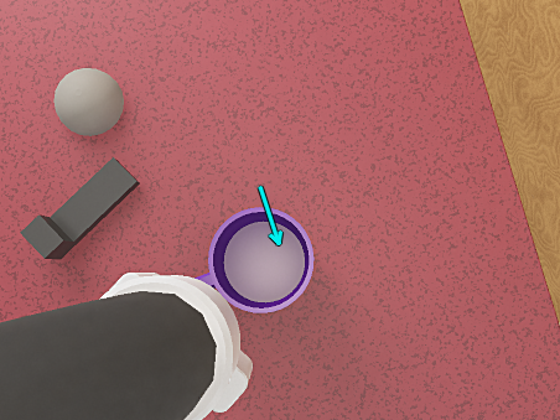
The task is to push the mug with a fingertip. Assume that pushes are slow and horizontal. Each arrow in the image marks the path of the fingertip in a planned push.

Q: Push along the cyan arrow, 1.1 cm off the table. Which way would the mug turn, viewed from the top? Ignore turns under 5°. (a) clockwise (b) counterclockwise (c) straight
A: a

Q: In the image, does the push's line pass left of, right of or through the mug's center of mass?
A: Right of it

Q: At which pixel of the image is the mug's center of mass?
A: (256, 263)

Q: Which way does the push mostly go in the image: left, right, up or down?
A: down
